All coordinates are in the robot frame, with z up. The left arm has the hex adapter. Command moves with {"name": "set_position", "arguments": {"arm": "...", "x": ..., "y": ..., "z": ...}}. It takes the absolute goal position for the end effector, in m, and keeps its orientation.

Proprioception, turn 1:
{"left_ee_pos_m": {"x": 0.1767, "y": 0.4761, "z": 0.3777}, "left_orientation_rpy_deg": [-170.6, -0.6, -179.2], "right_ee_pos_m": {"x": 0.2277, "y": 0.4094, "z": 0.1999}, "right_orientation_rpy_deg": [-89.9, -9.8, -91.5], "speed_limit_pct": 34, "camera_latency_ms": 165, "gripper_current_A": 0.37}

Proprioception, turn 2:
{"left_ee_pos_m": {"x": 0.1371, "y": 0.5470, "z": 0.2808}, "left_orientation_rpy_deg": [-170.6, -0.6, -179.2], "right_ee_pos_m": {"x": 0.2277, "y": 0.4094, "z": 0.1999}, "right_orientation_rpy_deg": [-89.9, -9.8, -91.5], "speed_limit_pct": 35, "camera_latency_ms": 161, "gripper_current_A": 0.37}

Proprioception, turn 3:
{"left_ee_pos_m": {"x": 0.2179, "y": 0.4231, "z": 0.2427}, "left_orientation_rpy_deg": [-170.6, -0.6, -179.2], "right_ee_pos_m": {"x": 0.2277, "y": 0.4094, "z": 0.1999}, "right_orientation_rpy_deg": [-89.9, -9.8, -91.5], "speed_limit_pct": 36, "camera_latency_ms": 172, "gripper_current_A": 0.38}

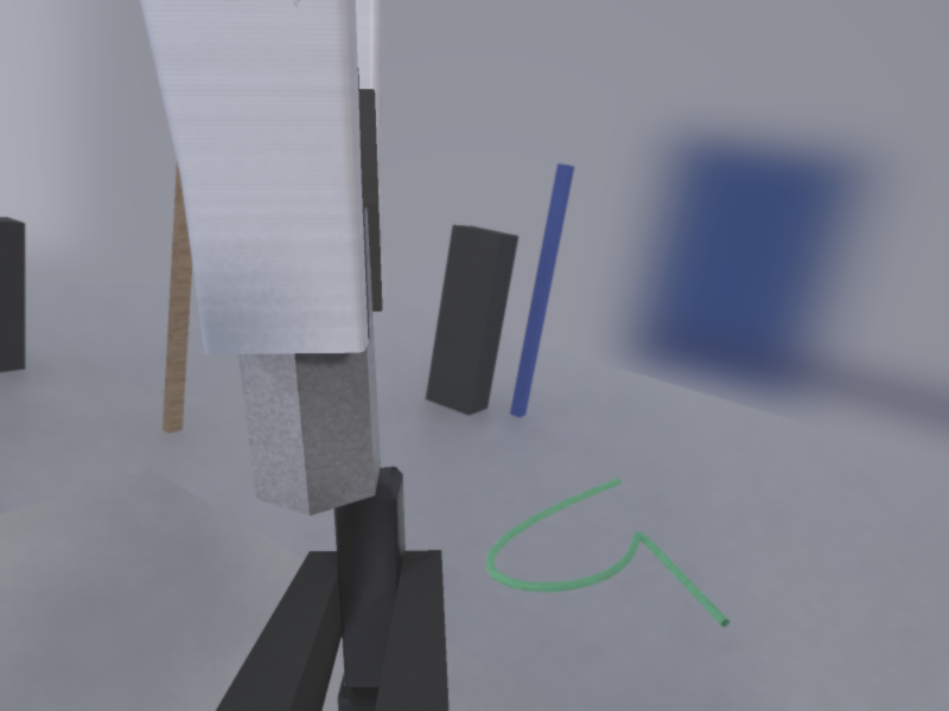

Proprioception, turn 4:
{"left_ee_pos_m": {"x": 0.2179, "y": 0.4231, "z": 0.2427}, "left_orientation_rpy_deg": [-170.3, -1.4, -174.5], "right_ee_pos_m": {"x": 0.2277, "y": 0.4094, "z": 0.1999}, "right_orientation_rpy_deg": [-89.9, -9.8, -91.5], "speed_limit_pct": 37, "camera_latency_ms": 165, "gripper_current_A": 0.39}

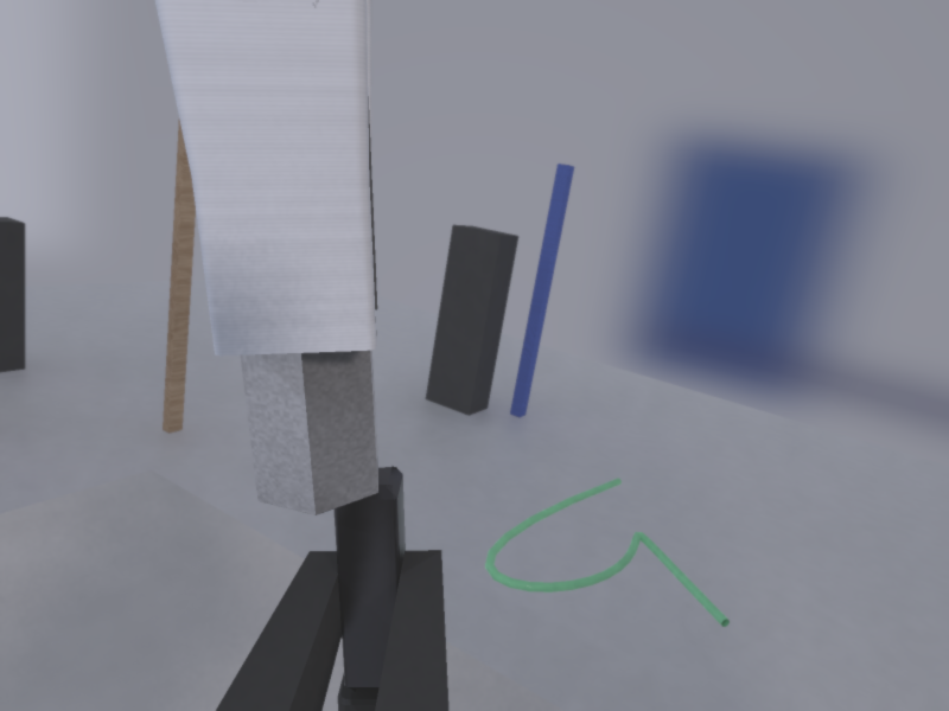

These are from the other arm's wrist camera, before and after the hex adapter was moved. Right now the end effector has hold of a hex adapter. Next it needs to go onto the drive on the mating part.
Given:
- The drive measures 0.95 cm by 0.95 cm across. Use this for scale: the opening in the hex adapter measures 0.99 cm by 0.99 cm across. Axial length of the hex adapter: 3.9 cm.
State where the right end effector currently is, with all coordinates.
{"x": 0.2277, "y": 0.4094, "z": 0.1999}
